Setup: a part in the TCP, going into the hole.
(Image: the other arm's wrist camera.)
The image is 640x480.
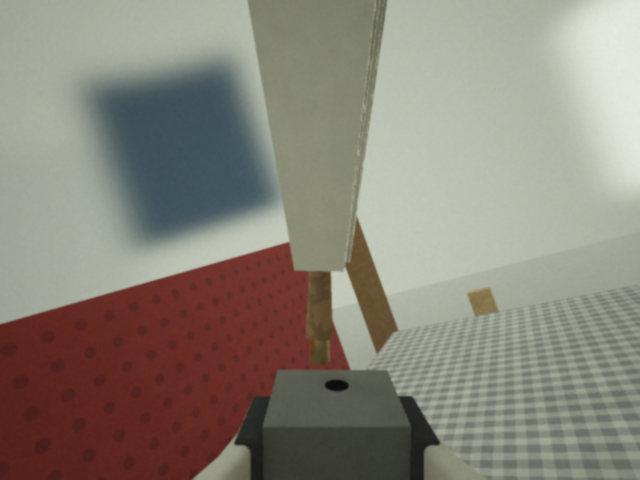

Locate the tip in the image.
[319, 361]

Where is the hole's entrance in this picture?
[336, 385]

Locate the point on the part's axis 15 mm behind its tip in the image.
[319, 315]

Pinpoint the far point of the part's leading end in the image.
[319, 357]

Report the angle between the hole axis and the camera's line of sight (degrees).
63

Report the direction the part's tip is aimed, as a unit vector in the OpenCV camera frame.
[-0.01, 1.00, 0.02]

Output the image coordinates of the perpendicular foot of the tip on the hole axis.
[336, 368]

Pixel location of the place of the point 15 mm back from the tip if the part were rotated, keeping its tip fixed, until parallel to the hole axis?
[319, 316]

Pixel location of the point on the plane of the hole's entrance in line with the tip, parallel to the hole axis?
[319, 376]

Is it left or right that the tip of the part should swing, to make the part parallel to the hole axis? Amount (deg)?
0°

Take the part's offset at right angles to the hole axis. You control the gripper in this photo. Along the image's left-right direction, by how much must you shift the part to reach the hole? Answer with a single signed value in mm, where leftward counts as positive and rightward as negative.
-6 mm

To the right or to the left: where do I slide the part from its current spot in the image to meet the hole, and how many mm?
To the right, 6 mm

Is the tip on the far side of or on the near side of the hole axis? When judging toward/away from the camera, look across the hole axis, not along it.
far side

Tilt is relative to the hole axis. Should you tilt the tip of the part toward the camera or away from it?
away
